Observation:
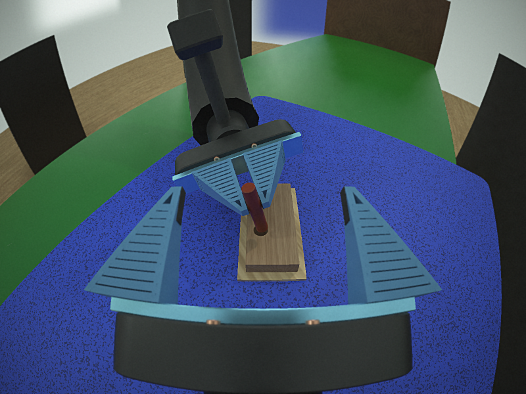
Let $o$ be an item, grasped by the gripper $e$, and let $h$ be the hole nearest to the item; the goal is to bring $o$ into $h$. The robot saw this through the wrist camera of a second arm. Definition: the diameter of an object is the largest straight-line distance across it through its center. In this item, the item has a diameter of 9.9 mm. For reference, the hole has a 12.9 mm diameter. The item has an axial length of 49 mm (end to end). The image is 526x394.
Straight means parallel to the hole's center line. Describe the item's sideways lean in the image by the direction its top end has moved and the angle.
Left, 12°

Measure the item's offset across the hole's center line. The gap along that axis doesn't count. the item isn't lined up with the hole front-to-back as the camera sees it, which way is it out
forward, toward the camera

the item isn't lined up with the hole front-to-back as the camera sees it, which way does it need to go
back, away from the camera

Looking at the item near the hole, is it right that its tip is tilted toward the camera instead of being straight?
No

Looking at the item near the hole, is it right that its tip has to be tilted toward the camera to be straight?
Yes

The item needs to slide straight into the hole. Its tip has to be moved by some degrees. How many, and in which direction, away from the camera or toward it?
3 degrees, toward the camera.
